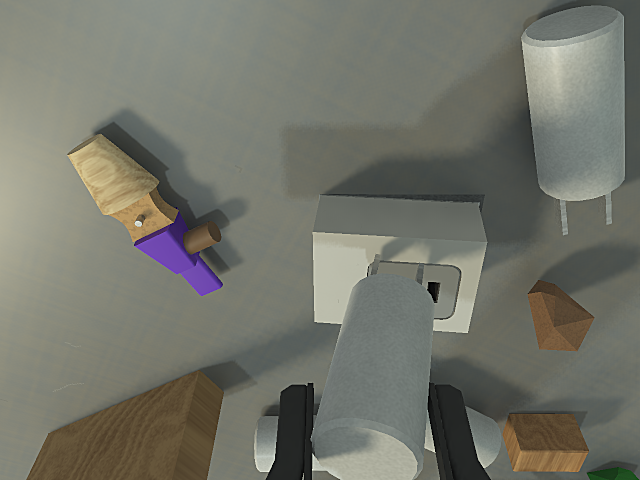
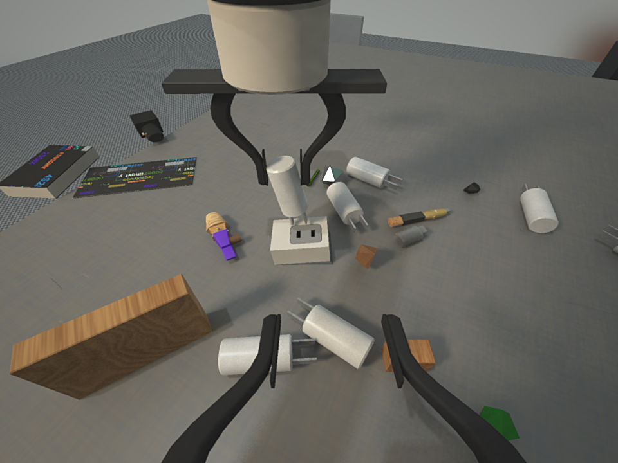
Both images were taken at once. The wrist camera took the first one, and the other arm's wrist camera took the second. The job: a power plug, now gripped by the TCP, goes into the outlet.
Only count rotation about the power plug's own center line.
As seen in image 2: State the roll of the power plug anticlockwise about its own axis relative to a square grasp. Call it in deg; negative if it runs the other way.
-5
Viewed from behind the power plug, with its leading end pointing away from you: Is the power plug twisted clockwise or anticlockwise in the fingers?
clockwise
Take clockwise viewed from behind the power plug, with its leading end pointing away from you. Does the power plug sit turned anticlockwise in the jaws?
no
